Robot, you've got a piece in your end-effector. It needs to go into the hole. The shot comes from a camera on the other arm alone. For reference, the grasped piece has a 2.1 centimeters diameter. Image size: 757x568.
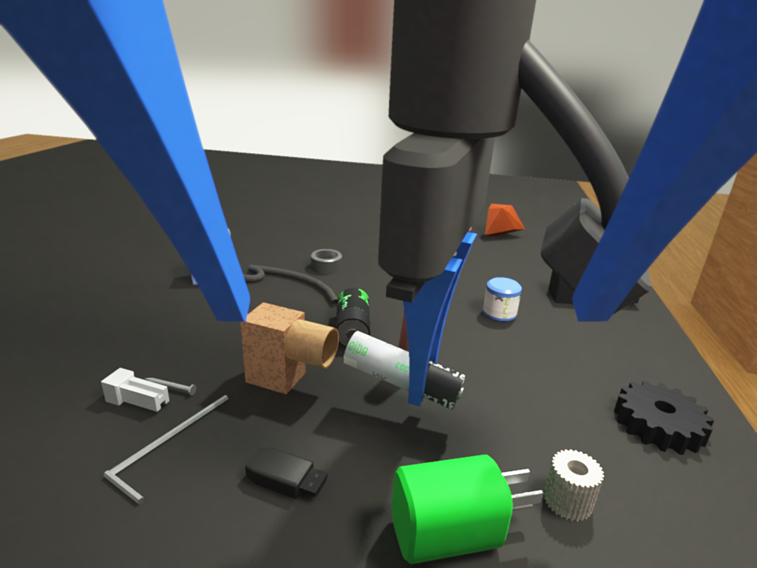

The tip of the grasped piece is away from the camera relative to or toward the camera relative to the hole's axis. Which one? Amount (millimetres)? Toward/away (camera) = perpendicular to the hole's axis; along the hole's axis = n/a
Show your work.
Tip at (350, 347), hole at (330, 348)
Gap along the axis ≈ 13.9 mm
Pushed straight in, it lands at (330, 341)
Its miss has a component of 1.4 px toward the camera
Scale that way ≈ 0.59 px/mm
Offset = 1.4 / 0.59 = 2.4 mm
So: 2.4 mm toward

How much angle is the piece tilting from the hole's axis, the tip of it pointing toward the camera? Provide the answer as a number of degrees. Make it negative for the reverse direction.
+4

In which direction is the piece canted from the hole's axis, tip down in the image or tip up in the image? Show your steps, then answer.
Tip at (350, 347)
50 mm back along its center line: (427, 379)
If it were straight, that would be at (430, 367)
The difference has a component of 12.4 px down in the image
At about 1.74 px/mm, that's 12.4 / 1.74 = 7.1 mm
Its back end leans asin(7.1 / 50) = 8° that way, so its tip points up in the image
So: Up

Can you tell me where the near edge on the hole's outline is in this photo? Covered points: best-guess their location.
(323, 346)

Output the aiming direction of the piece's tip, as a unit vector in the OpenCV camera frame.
[-0.91, -0.34, 0.25]

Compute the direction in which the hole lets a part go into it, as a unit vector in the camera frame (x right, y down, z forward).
[-0.93, -0.20, 0.30]
